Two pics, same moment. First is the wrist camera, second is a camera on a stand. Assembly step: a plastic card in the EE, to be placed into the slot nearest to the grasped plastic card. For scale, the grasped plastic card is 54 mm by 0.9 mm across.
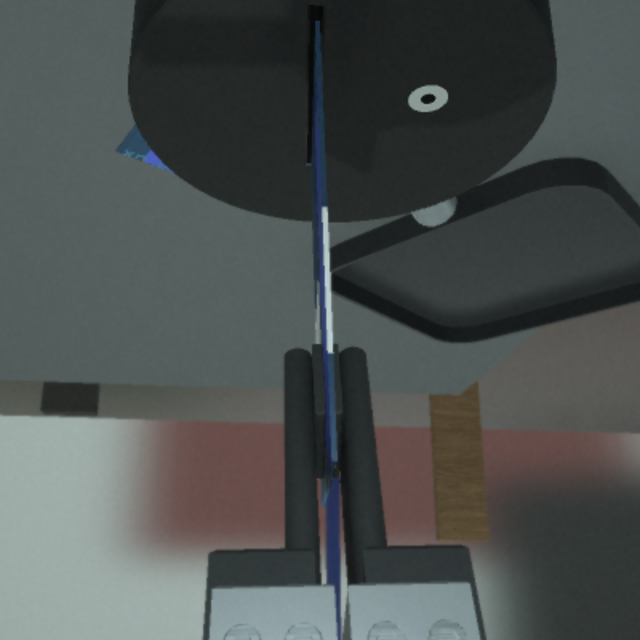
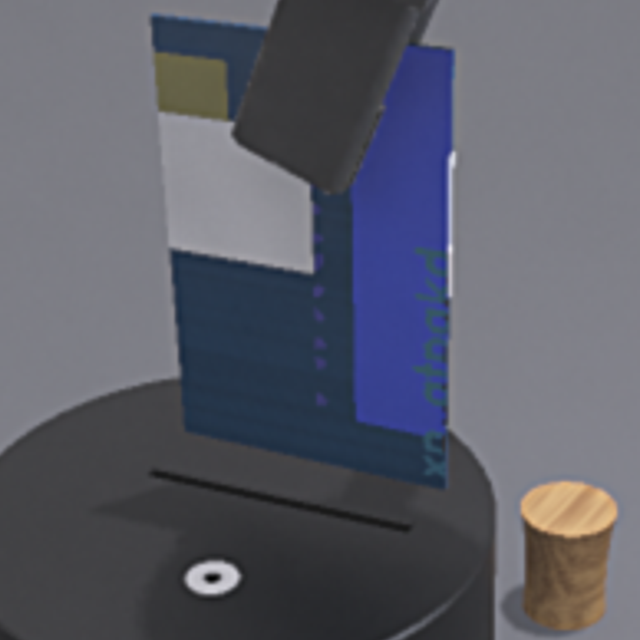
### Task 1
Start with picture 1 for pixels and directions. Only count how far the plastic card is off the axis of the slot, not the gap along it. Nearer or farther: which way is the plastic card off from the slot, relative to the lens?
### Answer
Nearer
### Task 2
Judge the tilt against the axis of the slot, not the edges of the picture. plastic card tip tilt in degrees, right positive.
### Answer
-2
